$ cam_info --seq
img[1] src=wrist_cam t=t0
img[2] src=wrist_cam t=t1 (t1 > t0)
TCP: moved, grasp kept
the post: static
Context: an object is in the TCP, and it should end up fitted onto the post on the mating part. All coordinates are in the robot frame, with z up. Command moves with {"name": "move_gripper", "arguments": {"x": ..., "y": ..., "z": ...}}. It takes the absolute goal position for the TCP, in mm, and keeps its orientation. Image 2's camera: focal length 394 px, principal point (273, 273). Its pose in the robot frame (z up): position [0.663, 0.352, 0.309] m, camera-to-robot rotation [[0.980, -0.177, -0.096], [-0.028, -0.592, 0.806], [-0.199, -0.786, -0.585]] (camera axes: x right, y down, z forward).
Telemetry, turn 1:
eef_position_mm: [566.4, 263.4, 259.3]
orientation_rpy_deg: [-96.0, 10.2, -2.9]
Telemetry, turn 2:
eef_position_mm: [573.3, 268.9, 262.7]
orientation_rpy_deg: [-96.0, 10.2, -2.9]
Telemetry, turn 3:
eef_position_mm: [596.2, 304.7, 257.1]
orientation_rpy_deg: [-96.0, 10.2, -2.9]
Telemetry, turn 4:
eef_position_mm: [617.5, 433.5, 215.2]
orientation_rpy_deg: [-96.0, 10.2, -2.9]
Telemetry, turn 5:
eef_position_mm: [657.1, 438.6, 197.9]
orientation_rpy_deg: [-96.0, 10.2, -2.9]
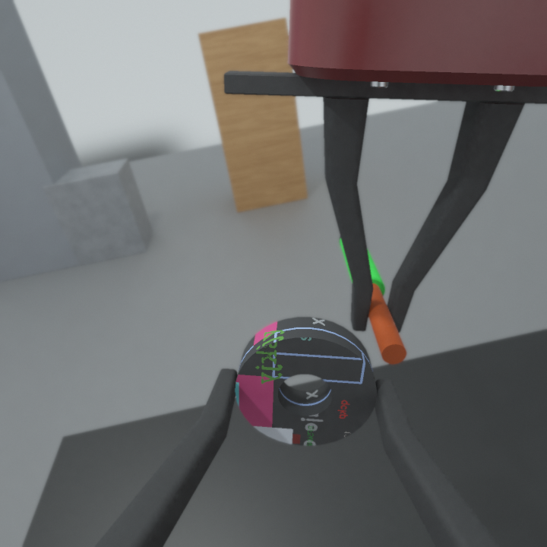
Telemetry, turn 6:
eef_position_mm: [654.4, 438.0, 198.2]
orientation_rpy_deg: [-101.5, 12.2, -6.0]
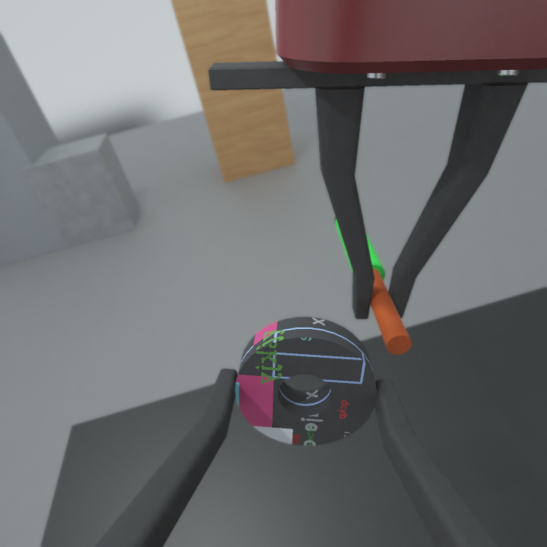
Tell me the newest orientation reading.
[-101.5, 12.2, -6.0]
